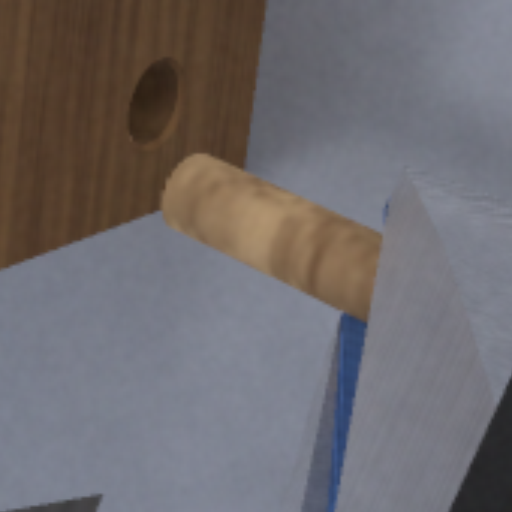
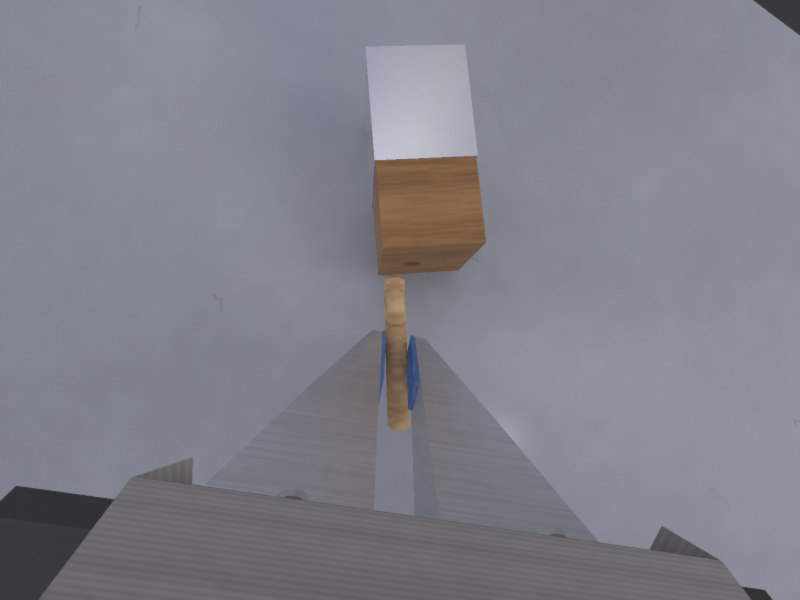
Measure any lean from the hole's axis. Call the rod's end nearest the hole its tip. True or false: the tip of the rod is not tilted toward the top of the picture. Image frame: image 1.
False

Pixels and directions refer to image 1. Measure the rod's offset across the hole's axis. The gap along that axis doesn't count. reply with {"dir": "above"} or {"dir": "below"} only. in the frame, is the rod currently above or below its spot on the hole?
{"dir": "below"}

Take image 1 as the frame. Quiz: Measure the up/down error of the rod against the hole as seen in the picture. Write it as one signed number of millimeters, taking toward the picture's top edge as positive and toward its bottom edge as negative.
-6 mm

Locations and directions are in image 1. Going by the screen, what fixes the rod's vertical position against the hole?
Bring it higher

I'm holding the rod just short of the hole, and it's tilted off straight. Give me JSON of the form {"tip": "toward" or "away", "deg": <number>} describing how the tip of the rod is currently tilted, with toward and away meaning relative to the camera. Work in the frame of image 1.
{"tip": "away", "deg": 5}
